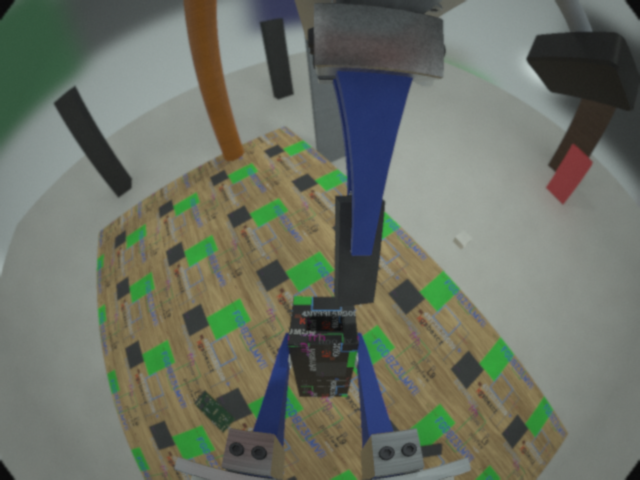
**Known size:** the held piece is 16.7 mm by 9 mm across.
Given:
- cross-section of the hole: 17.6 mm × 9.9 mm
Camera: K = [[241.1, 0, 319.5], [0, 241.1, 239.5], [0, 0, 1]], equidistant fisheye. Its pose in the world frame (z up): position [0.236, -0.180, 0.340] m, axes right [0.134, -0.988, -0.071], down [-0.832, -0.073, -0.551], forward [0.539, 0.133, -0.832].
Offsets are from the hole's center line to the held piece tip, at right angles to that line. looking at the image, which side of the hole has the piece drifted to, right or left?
right
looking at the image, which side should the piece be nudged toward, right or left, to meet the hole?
left
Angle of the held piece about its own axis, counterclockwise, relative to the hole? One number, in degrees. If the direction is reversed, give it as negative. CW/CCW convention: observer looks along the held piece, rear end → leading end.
8
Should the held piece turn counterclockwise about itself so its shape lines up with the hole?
no
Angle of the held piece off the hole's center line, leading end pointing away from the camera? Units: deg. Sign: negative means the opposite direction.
-6
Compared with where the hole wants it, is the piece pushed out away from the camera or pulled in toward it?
Pushed out
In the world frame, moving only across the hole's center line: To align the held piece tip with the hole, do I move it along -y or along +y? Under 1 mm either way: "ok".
+y
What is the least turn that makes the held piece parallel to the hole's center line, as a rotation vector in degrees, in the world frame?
[1, -6, -1]
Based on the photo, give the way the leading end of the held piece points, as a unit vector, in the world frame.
[-0.50, -0.02, -0.86]
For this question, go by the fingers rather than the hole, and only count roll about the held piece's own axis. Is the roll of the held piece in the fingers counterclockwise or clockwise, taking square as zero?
counterclockwise
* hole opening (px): [324, 322]
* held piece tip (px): [353, 298]
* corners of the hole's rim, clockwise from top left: [307, 314], [342, 314], [343, 329], [306, 330]
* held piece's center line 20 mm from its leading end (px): [356, 261]
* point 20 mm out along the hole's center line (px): [325, 293]
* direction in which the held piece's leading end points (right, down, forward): [0.02, 0.90, 0.45]
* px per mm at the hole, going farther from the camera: 1.6
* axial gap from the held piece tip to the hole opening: 14 mm
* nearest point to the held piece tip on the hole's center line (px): [324, 302]
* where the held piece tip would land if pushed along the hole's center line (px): [351, 318]
